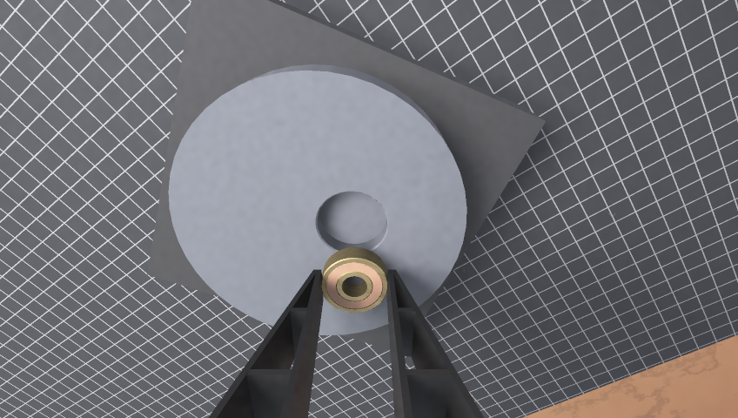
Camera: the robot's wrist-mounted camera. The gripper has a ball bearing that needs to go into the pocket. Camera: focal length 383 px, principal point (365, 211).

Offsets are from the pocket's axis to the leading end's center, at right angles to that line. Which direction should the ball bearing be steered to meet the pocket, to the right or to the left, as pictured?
It should be steered to the left.
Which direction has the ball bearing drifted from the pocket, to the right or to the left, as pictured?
It has drifted to the right.
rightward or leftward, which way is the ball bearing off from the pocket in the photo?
rightward
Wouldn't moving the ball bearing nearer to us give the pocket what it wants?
Yes
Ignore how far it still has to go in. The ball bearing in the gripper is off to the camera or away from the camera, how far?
Away from the camera, 18.7 mm.
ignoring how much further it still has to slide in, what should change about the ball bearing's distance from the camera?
make it closer
